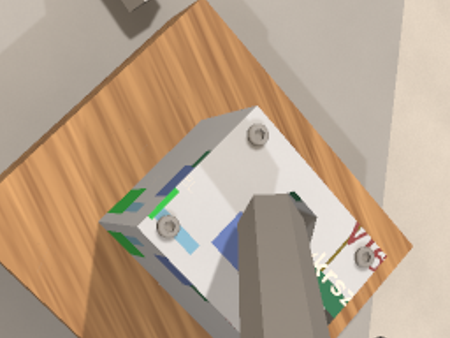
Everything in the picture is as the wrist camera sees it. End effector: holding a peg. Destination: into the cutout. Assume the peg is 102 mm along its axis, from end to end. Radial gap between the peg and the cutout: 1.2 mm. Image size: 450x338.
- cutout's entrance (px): [285, 226]
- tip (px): [270, 221]
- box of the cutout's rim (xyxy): [253, 192, 316, 260]
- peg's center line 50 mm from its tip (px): [282, 318]
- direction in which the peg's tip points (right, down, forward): [-0.06, -0.35, 0.94]
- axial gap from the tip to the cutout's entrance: 9.8 mm
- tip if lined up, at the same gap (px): [301, 227]
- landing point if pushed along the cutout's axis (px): [255, 220]

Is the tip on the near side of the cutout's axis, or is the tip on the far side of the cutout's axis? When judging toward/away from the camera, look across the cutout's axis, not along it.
near side

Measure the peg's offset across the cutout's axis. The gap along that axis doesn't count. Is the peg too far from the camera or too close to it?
Too close to the camera, by 8.6 mm.

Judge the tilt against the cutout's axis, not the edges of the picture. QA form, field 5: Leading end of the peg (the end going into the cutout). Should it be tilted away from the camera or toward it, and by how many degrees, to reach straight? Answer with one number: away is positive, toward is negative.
-19°

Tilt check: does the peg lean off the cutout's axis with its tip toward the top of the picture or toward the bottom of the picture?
up

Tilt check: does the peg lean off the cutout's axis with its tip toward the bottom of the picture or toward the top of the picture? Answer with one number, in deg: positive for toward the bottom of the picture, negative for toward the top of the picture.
-22

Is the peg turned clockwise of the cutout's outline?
Yes.

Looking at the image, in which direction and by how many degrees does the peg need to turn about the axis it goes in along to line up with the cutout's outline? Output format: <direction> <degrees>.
counterclockwise 8
